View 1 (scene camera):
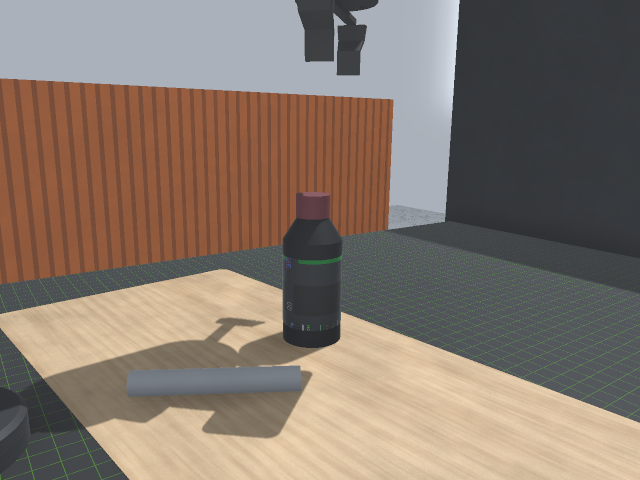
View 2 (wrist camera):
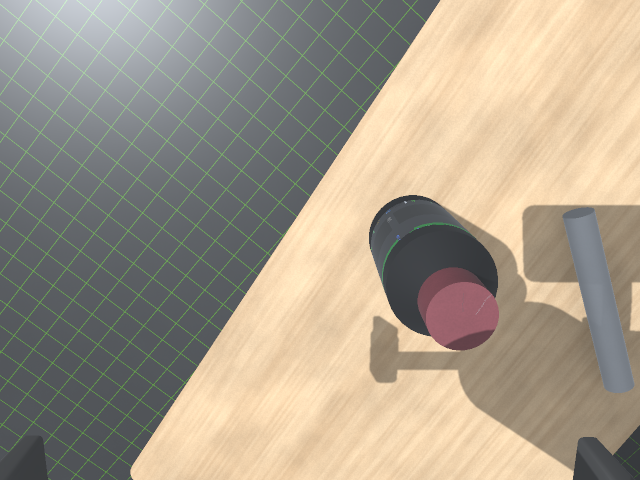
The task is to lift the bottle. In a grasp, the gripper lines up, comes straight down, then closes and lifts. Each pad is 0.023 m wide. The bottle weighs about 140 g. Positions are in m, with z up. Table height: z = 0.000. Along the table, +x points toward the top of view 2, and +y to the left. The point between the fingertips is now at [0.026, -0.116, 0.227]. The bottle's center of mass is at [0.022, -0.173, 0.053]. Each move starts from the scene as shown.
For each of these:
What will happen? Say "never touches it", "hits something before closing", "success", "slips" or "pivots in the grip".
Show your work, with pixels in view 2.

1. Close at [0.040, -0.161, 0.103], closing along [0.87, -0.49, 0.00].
Open fingertips: [355, 364] and [498, 136]
Their height above the table: 0.103 m
Way in: clear.
The fingers overlap it by 0.020 m from their tips.
They meet a corner or a slope.
That's too steep for friction to hold.
Answer: slips

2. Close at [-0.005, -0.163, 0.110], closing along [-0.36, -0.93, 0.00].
Open fingertips: [303, 320] and [545, 407]
Their height above the table: 0.110 m
Way in: clear.
Between the pads: nothing. They close 0.003 m to the side of it.
Answer: never touches it

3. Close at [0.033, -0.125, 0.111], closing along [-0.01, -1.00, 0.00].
Open fingertips: [197, 279] and [473, 281]
Their height above the table: 0.111 m
Way in: a finger hits the bottle at [480, 316].
Answer: hits something before closing
